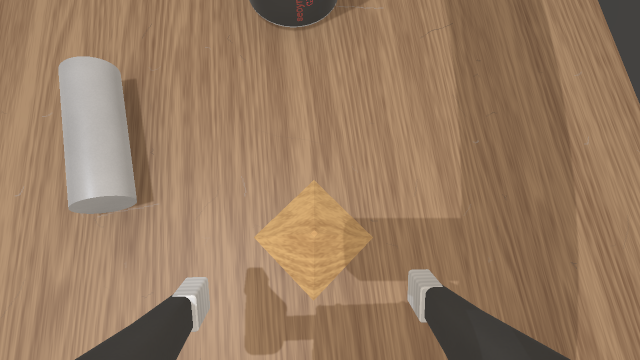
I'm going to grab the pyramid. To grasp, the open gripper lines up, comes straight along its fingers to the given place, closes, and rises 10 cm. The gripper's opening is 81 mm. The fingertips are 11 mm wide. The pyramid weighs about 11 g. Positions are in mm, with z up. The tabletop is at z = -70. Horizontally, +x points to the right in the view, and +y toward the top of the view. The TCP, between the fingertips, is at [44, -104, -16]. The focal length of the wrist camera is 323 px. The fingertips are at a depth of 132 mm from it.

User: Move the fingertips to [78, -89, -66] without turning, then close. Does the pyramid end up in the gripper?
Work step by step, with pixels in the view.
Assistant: Open fingertips: [298, 257] and [438, 253]
Their height above the table: 4 mm
Way in: a finger hits the pyramid at [296, 251].
Answer: No
